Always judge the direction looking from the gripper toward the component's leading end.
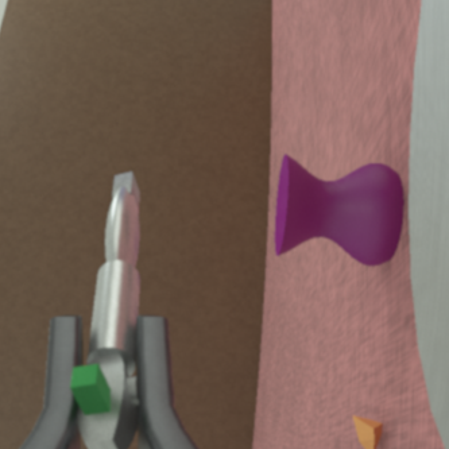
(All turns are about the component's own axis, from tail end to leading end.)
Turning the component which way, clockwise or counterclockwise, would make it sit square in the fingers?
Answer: clockwise
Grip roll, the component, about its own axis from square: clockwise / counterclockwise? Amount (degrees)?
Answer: 17.8 deg counterclockwise
